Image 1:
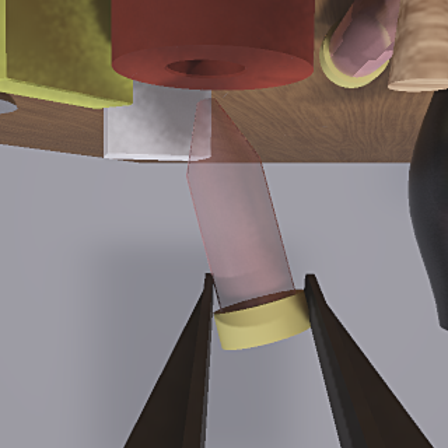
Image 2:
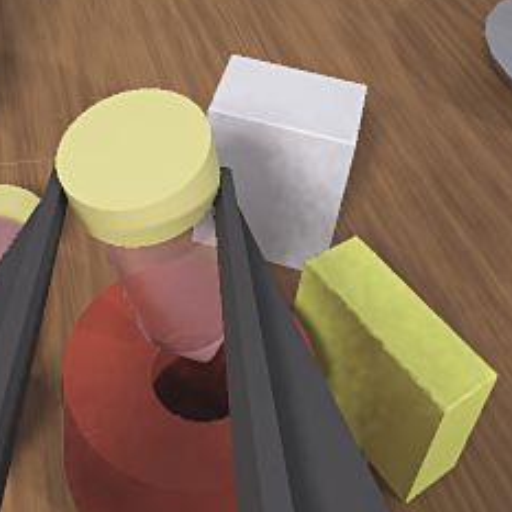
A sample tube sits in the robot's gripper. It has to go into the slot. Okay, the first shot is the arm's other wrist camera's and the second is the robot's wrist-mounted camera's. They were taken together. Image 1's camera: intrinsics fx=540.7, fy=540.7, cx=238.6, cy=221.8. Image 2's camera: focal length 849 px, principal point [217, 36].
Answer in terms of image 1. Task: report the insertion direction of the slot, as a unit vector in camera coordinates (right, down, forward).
[0.01, -1.00, -0.06]

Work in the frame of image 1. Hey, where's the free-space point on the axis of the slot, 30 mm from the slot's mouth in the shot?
[205, 164]

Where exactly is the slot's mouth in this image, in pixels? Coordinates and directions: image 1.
[206, 69]

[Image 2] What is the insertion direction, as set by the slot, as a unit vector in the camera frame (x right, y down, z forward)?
[-0.10, 0.82, 0.57]

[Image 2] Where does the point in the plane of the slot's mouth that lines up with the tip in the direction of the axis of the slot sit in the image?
[200, 374]

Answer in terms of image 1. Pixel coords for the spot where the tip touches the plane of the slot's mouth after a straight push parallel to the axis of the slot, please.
[206, 69]

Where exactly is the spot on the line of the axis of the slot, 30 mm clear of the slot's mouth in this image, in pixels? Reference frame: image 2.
[212, 295]

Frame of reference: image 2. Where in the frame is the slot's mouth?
[200, 373]

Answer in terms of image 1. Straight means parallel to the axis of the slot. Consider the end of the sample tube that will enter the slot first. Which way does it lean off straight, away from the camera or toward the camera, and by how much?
Away from the camera, 7°

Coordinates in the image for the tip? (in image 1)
[206, 101]

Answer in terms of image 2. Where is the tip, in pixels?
[203, 349]

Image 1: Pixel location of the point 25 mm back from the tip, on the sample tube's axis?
[225, 177]

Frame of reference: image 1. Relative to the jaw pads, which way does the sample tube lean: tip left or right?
left

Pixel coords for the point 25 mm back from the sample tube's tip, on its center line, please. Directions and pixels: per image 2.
[184, 294]

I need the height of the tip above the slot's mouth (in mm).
10.0

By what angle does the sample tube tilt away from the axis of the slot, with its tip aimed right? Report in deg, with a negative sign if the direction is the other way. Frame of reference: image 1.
-15
